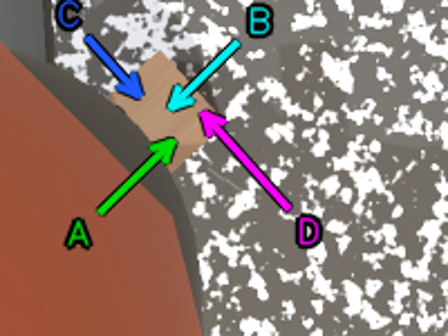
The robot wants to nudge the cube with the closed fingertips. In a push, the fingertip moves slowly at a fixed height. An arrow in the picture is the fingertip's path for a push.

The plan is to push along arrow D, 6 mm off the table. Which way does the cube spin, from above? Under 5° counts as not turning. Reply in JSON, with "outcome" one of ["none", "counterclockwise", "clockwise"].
{"outcome": "counterclockwise"}
